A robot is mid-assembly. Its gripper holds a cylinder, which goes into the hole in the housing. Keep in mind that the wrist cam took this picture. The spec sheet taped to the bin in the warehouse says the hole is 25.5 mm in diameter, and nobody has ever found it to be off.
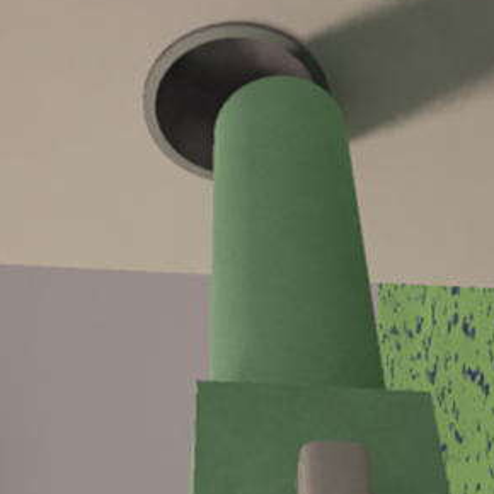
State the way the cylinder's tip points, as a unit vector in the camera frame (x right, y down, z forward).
[-0.04, -0.67, 0.74]
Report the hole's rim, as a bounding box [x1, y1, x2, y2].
[155, 37, 319, 174]
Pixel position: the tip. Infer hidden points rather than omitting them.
[280, 137]
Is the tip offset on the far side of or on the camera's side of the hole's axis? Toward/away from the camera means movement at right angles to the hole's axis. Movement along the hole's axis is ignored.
Far side
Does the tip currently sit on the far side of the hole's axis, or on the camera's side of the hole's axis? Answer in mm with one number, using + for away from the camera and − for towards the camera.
1.1
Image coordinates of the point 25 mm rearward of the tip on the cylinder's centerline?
[286, 230]
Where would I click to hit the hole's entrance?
[237, 109]
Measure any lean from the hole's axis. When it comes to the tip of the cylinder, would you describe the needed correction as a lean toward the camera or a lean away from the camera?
Toward
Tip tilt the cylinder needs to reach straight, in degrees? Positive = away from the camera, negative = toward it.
-7°
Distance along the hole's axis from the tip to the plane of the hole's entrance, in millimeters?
5.8 mm
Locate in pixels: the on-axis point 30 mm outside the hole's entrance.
[239, 240]
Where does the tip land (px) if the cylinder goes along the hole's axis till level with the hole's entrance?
[279, 114]
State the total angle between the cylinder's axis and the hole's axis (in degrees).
7
